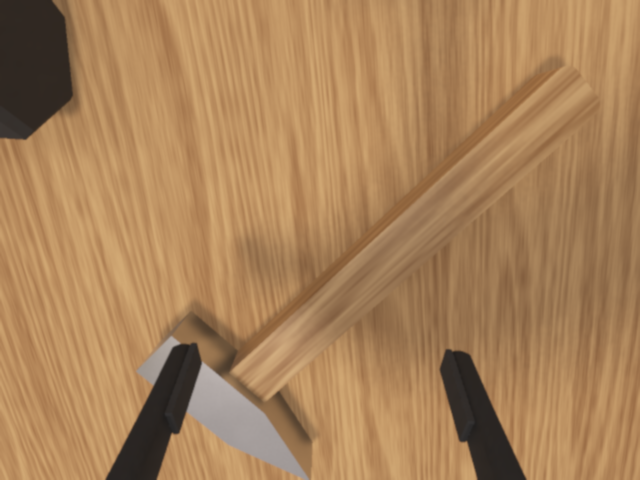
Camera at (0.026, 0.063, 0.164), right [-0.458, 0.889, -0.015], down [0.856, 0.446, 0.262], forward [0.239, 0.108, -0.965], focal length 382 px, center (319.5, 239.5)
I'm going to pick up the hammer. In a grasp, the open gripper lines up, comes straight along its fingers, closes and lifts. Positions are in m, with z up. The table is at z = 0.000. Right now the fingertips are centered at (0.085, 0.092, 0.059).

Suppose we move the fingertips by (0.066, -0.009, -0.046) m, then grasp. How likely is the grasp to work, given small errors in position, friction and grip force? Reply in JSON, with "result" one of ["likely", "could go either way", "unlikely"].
{"result": "likely"}

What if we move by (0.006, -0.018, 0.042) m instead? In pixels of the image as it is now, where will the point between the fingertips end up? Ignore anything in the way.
(226, 458)

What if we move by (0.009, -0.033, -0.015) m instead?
(224, 312)

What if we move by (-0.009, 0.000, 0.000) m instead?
(334, 331)

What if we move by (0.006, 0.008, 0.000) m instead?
(334, 381)

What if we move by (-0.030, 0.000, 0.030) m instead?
(382, 322)

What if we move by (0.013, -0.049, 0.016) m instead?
(133, 348)

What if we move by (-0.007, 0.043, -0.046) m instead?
(417, 324)
